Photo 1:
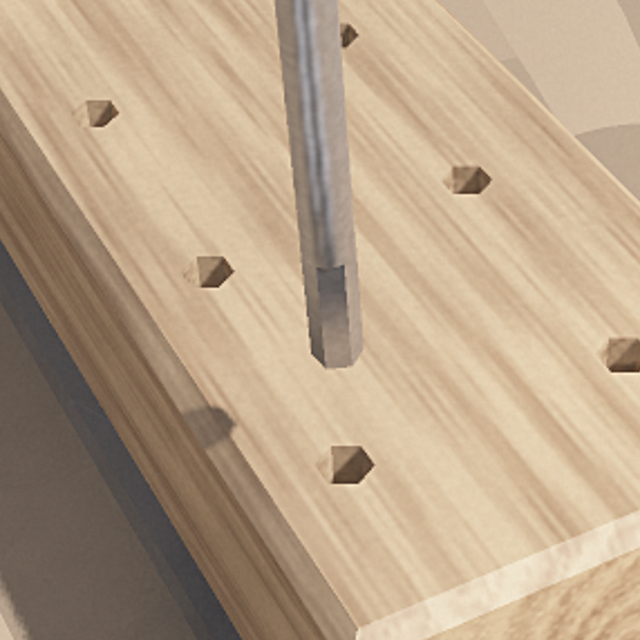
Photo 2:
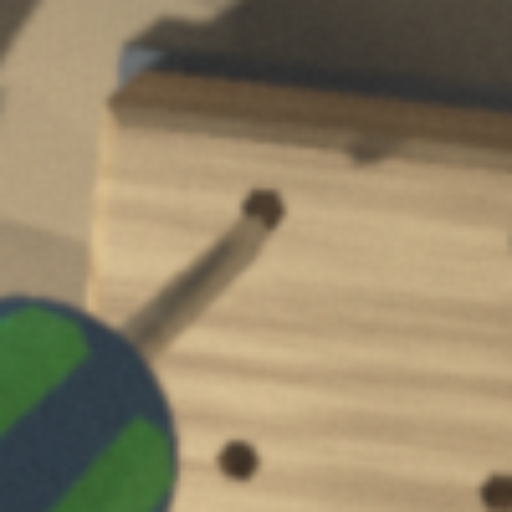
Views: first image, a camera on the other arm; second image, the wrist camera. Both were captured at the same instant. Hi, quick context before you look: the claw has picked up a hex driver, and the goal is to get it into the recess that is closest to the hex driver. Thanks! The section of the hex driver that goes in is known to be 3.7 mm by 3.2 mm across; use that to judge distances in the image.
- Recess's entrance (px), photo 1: (344,464)
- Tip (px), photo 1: (337,353)
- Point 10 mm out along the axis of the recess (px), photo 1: (338,365)
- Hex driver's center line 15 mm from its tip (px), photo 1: (323,191)
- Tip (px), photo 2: (250,235)
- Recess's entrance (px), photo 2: (263,209)
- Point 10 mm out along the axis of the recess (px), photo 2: (249,232)
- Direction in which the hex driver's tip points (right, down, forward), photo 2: [0.04, -0.27, 0.96]
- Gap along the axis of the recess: 10.9 mm
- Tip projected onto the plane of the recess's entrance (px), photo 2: (266,210)
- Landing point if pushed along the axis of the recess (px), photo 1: (344,462)

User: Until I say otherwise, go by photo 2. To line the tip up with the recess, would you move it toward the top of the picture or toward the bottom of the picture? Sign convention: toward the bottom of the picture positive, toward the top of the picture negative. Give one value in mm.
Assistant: -0.1

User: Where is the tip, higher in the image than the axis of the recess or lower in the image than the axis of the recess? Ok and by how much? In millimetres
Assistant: Lower, 0.1 mm

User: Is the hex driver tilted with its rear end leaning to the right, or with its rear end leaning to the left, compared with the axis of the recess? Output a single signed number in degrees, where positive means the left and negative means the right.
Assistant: 2

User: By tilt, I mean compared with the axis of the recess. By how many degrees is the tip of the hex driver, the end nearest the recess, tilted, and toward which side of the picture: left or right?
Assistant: 2° to the right

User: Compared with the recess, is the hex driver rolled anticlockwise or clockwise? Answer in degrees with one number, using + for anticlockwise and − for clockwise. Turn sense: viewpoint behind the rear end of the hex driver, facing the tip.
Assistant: 7

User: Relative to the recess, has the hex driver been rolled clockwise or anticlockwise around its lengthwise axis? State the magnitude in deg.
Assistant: Anticlockwise, 7°

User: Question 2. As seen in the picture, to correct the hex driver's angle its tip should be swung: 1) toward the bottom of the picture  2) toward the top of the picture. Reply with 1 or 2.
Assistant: 2

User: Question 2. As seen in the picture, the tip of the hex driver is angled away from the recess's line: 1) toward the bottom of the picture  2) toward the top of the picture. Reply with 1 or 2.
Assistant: 1
